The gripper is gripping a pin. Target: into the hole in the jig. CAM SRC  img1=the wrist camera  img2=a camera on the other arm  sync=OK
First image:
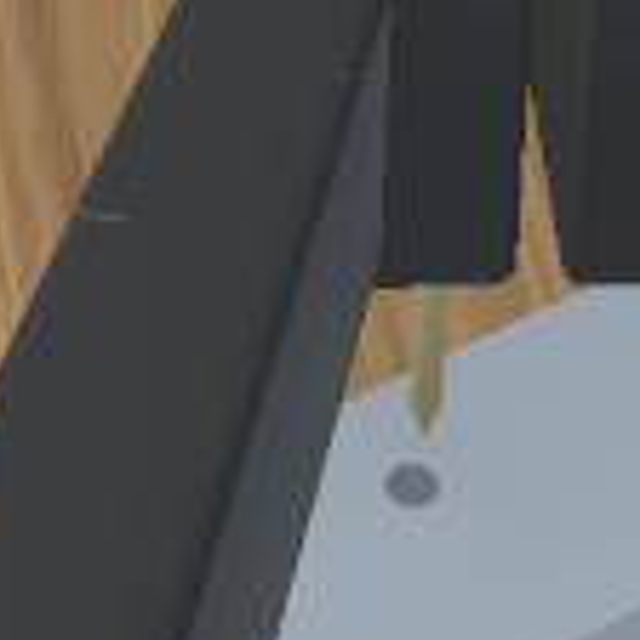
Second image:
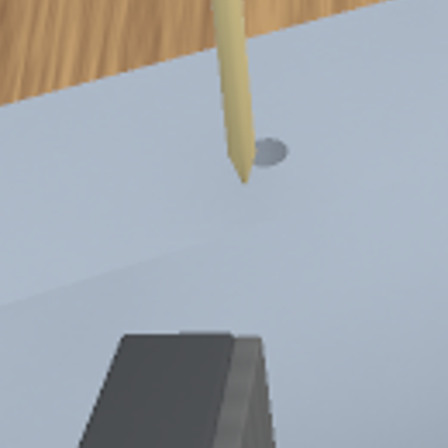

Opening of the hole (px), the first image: (412, 485)
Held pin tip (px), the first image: (423, 433)
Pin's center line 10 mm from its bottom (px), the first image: (429, 332)
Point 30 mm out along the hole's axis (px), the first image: (431, 167)
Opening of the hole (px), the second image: (265, 152)
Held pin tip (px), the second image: (244, 183)
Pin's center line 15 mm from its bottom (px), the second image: (229, 24)
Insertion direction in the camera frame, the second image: [-0.02, 0.83, 0.56]
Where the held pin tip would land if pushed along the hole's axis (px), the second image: (245, 185)
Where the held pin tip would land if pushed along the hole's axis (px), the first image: (423, 434)
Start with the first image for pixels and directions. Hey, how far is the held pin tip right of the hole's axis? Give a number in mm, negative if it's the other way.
0.5
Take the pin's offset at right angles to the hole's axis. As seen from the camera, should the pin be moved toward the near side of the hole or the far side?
near
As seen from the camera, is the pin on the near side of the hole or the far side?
far
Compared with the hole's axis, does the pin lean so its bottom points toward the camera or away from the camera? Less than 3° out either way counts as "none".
none
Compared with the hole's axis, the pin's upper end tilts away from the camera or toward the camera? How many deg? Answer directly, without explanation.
0°
